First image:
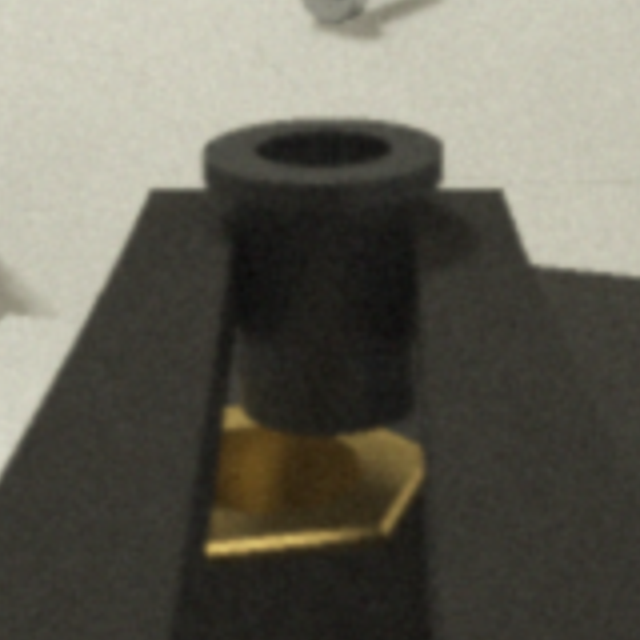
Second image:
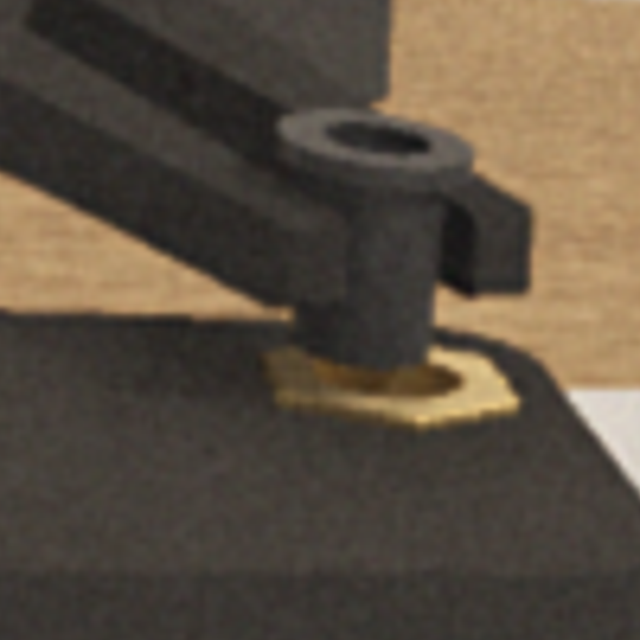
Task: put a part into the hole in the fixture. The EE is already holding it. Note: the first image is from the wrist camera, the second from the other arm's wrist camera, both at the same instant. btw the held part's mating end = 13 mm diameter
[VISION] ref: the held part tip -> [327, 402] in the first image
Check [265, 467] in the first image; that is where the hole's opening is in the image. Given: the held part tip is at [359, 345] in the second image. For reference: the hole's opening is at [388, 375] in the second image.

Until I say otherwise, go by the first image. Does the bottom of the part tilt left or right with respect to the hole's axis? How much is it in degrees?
1° right
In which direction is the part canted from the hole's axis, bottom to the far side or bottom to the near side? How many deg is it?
3° to the near side
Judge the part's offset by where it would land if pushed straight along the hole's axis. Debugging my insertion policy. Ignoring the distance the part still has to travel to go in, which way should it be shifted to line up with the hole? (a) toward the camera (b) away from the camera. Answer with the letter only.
a
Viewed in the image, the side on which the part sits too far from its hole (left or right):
Right
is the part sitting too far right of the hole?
yes
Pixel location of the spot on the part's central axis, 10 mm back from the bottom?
[325, 273]
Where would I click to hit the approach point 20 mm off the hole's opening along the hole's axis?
[261, 209]
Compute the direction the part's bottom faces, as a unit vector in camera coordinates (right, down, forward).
[0.01, 0.97, 0.23]
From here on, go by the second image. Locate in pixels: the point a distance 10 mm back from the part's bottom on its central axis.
[368, 240]
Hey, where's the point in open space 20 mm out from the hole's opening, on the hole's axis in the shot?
[399, 165]
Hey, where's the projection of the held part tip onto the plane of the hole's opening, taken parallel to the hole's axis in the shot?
[357, 386]
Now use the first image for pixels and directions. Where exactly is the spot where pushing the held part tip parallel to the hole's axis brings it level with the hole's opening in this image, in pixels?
[328, 451]
